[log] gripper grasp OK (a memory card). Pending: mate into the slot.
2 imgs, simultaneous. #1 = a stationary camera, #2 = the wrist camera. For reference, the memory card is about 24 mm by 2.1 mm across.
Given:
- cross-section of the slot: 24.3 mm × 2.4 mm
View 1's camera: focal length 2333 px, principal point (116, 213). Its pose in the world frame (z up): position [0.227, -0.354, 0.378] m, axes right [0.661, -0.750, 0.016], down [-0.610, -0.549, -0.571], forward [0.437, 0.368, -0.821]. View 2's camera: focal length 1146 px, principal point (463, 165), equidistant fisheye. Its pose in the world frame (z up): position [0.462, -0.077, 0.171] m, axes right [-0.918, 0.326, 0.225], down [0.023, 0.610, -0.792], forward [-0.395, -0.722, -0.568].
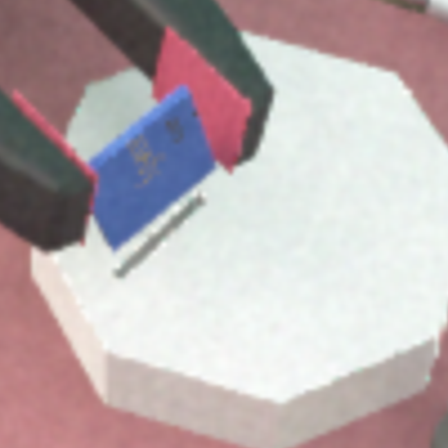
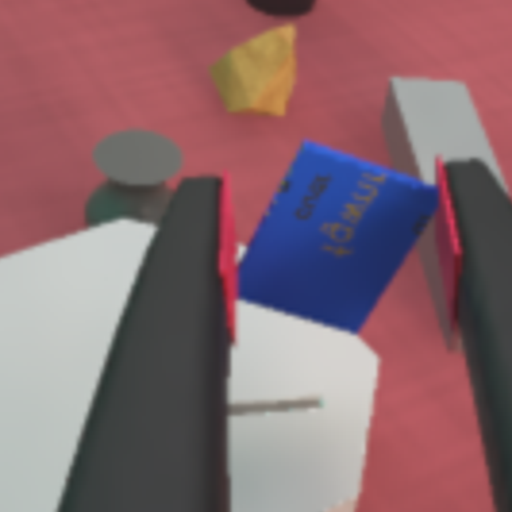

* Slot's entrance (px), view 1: (160, 234)
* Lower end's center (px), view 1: (162, 207)
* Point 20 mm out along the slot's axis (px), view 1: (163, 171)
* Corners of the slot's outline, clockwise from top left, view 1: (112, 271), (197, 191), (207, 198), (121, 279)
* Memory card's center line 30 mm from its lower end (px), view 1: (133, 137)
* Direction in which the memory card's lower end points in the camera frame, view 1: [0.18, 0.38, 0.91]
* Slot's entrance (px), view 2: (255, 406)
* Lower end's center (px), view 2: (291, 313)
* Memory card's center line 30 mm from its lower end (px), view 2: (370, 177)
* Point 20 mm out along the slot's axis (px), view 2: (268, 326)
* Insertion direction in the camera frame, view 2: [-0.22, 0.79, 0.57]
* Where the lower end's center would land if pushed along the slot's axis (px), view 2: (278, 386)
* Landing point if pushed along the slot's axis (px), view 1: (159, 264)
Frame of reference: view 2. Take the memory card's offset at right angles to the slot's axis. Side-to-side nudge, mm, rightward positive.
-3.4 mm
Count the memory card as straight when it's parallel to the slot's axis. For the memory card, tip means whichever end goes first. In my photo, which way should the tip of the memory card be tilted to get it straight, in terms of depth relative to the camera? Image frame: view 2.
Away from the camera
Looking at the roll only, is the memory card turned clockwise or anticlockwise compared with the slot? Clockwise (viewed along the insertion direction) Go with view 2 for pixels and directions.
Clockwise
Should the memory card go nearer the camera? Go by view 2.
Yes
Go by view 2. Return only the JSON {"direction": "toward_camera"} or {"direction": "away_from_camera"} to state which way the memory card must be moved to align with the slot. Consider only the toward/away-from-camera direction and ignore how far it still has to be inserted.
{"direction": "toward_camera"}
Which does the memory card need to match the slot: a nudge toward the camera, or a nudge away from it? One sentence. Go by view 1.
It needs a nudge away from the camera.
